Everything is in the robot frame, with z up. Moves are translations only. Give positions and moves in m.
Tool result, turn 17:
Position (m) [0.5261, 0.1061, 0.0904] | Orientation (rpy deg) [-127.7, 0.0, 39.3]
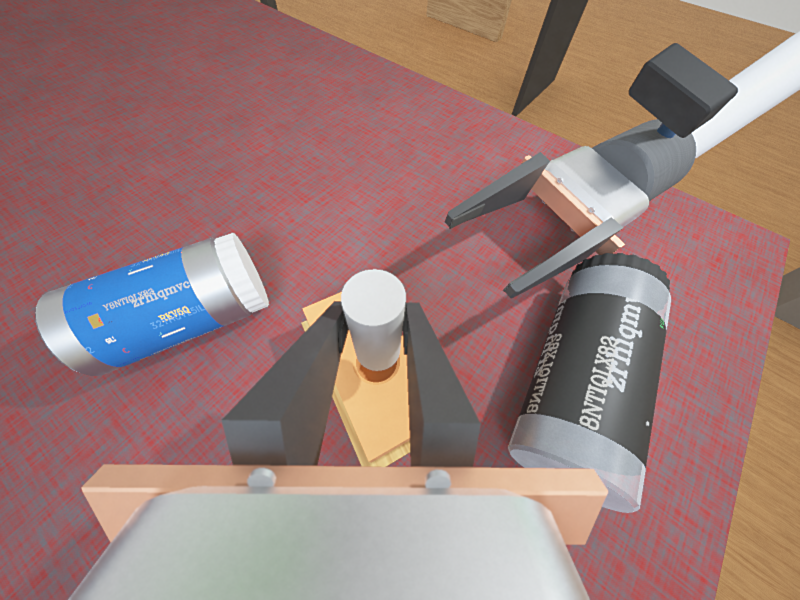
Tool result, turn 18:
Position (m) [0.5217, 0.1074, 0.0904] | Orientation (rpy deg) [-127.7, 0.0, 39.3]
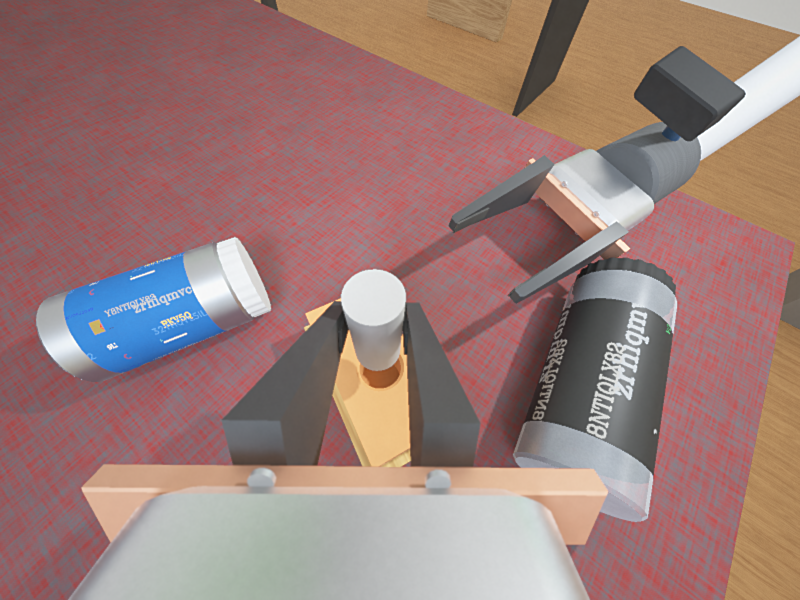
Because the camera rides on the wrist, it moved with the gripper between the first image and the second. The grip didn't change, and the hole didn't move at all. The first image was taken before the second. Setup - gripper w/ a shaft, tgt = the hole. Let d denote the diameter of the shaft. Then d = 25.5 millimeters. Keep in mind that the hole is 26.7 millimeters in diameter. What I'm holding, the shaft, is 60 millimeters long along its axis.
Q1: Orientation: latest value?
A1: [-127.7, 0.0, 39.3]
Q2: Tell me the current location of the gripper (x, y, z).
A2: [0.5217, 0.1074, 0.0904]
